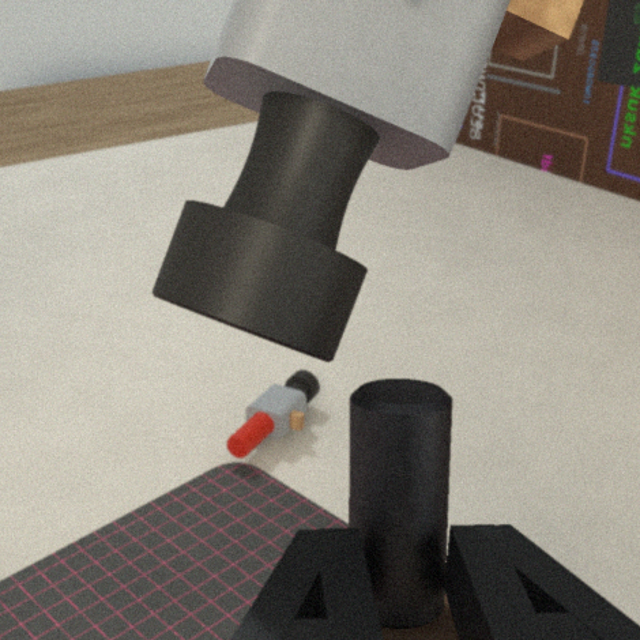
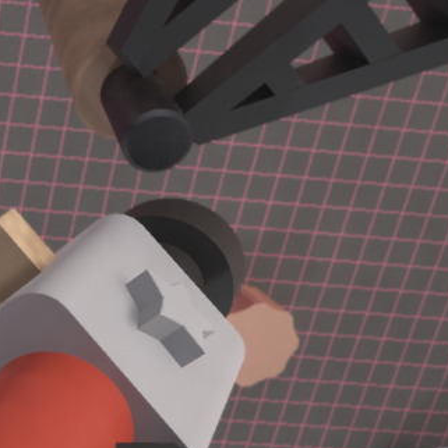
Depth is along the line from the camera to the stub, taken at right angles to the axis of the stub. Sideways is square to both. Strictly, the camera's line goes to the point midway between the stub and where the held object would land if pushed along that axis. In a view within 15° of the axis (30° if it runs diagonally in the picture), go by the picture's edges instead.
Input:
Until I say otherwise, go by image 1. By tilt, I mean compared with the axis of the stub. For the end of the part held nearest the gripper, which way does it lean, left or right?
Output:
right
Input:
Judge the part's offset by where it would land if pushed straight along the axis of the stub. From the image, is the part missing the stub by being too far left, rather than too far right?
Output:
Yes
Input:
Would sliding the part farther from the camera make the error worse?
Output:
Yes
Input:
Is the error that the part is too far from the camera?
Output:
Yes
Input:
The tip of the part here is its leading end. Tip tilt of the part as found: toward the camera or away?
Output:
As found, the tip is tilted 15° toward the camera.
